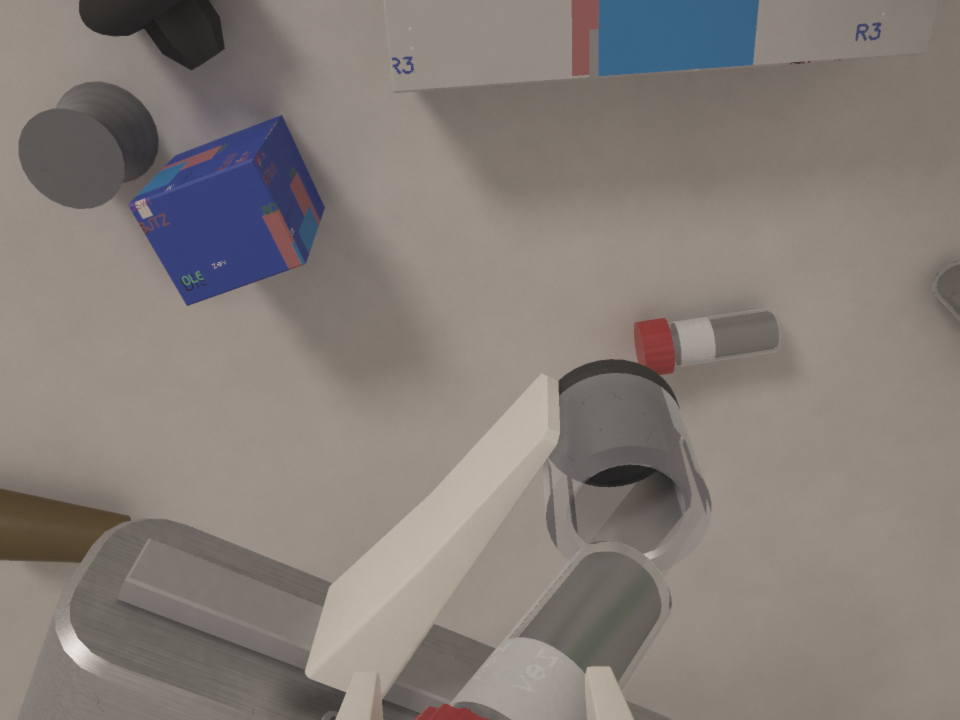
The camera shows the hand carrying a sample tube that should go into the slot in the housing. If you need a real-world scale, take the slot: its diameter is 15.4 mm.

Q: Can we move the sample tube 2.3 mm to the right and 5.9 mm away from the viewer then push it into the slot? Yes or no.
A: No. That move goes the wrong way. Swing the sample tube's tail end 30° to the right and 8° away from the viewer, pivoting on its tip. Shift the sample tube 2.3 mm to the right and 5.9 mm toward the viewer. Then guide it straight in.
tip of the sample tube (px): [623, 583]
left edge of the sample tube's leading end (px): [580, 575]
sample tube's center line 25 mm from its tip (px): [527, 715]
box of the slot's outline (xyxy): [571, 468, 685, 559]
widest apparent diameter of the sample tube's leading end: 101 px
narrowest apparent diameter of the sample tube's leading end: 69 px
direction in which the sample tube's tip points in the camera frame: [0.54, -0.38, 0.75]
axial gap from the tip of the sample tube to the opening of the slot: 6.4 mm
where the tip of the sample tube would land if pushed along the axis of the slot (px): [617, 551]
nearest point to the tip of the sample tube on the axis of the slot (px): [634, 546]
